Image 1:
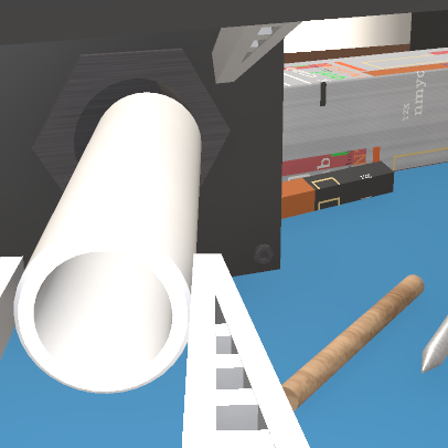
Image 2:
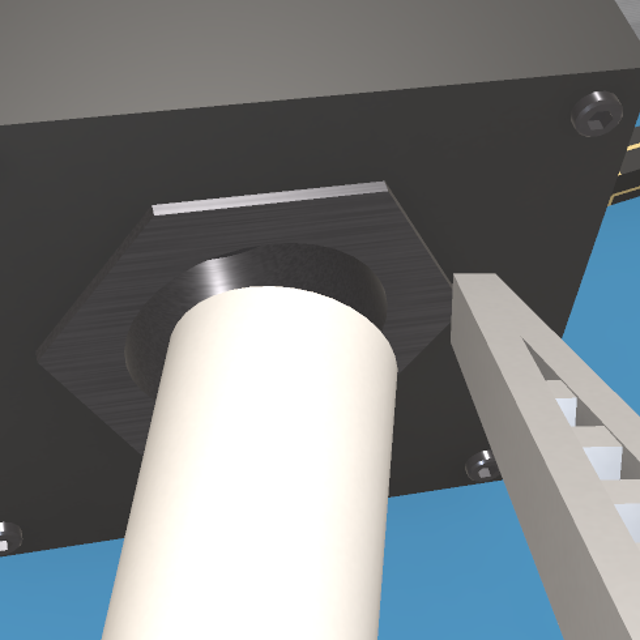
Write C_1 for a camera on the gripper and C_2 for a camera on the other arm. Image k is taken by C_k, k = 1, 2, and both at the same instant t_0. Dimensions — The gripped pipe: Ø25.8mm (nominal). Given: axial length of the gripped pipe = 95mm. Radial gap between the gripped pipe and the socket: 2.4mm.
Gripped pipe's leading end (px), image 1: (148, 144)
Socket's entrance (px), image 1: (135, 139)
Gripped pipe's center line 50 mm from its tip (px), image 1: (130, 212)
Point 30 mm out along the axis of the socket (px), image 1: (172, 175)
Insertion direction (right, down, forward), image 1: [-0.38, -0.27, 0.88]
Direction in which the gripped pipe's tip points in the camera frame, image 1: [-0.05, -0.27, 0.96]
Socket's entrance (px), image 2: (257, 334)
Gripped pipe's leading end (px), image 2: (282, 365)
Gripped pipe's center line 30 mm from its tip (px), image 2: (245, 606)
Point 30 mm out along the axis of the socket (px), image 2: (321, 570)
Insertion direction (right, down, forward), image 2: [-0.22, -0.68, 0.70]
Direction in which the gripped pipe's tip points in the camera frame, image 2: [0.12, -0.65, 0.75]
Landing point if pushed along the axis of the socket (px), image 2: (273, 333)
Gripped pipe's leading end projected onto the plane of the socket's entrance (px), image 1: (143, 139)
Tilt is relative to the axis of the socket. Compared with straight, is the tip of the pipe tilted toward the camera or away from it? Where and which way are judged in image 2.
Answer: The tip is tilted 6° away from the camera.
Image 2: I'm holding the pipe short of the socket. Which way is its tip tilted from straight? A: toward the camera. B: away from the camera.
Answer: B
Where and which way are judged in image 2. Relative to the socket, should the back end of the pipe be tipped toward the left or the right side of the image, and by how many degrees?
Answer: Toward the right side, 19 degrees
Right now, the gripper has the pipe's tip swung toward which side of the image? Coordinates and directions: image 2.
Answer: Right
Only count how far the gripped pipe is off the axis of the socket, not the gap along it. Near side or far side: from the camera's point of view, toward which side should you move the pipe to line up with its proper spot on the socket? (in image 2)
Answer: Near side
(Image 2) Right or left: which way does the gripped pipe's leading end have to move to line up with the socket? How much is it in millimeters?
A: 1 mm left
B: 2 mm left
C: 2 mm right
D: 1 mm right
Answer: B
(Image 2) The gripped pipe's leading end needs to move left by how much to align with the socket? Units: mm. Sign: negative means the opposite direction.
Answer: 2
